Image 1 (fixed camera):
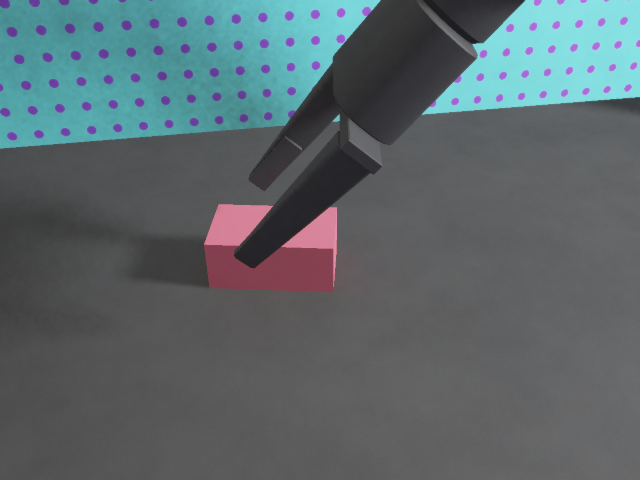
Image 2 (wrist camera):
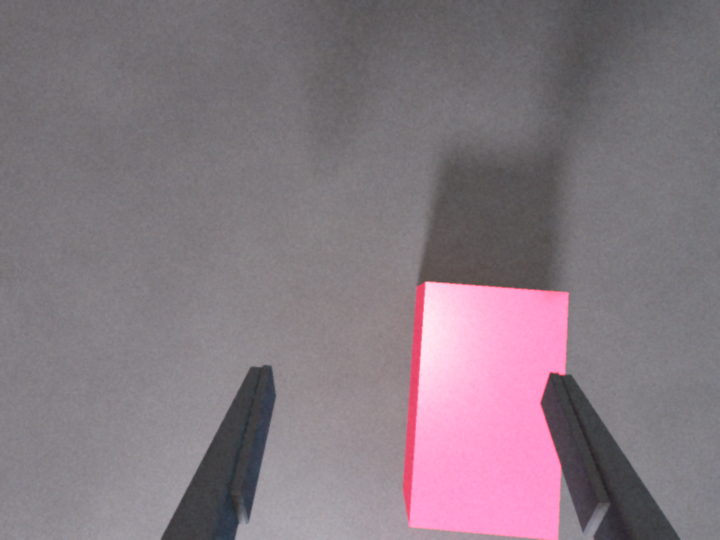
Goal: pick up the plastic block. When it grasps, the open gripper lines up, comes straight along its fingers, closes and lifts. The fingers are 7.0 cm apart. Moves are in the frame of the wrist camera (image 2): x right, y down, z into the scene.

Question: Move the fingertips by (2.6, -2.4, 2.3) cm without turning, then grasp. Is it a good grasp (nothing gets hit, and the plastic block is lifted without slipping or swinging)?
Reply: Yes.

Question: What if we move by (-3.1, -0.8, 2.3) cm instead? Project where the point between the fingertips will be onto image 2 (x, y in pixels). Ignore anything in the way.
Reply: (300, 340)
